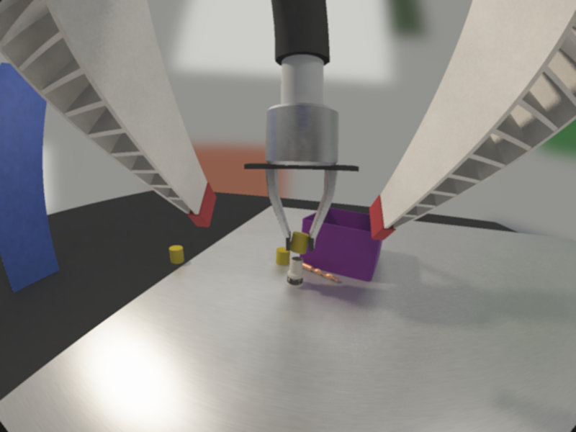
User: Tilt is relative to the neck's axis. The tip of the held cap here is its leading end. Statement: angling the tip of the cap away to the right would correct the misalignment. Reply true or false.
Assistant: true
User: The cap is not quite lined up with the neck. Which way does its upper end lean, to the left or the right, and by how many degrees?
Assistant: To the right, 8.8°
